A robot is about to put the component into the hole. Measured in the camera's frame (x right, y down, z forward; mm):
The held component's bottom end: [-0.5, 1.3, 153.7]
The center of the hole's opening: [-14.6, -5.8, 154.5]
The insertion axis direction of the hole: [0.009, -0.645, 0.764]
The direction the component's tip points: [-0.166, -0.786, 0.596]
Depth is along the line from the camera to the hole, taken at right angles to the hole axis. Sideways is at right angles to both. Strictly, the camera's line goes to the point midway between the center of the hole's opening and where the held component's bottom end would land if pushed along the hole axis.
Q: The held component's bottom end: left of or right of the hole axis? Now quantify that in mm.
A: right, 14.5 mm
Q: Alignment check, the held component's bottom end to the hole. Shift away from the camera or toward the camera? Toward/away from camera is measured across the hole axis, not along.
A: toward
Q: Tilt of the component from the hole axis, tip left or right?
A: left
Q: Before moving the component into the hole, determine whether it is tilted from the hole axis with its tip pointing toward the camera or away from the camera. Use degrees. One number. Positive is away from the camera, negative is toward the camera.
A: -12
